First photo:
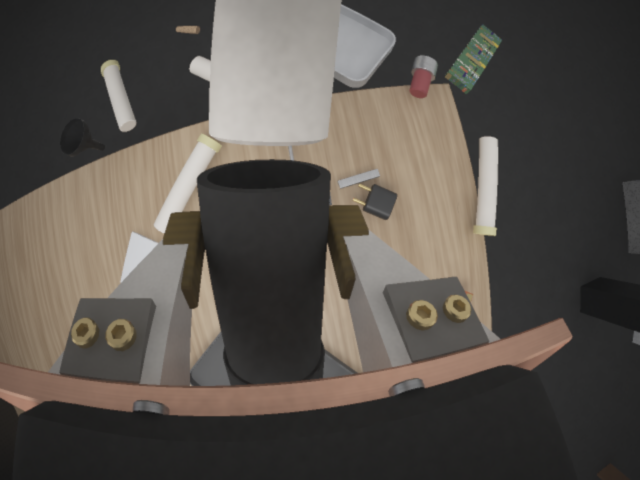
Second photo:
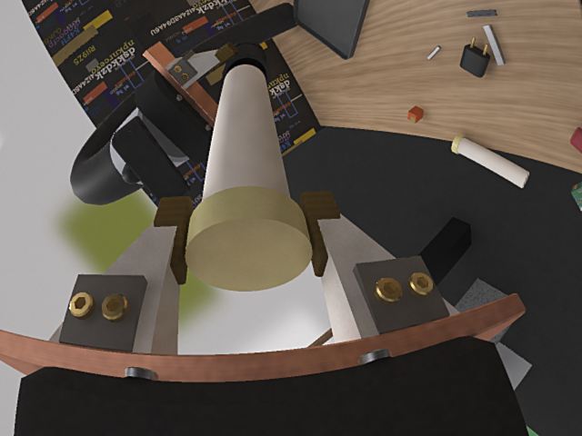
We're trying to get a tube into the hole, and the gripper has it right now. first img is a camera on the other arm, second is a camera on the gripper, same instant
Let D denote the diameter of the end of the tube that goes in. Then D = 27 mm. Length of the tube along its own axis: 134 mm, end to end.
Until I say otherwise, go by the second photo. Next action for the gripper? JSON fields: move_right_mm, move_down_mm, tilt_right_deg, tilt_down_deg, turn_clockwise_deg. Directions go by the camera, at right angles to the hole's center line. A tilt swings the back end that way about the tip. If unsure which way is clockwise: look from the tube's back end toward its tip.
{"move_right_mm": 1.1, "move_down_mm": -2.1, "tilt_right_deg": 0, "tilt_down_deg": -3, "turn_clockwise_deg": 0}
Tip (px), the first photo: (268, 136)
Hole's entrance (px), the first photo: (263, 172)
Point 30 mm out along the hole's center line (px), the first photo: (264, 48)
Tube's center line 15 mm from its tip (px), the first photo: (272, 71)
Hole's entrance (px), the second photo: (246, 77)
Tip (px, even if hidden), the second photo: (245, 83)
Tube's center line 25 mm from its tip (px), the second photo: (244, 97)
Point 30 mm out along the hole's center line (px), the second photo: (246, 89)
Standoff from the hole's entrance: 9.1 mm
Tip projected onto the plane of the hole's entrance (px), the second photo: (245, 80)
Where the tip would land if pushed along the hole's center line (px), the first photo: (268, 174)
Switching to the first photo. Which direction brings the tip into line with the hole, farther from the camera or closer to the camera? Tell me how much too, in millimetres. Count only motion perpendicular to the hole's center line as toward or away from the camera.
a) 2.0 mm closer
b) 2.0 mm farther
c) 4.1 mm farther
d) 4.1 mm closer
b
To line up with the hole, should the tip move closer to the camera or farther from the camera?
Farther
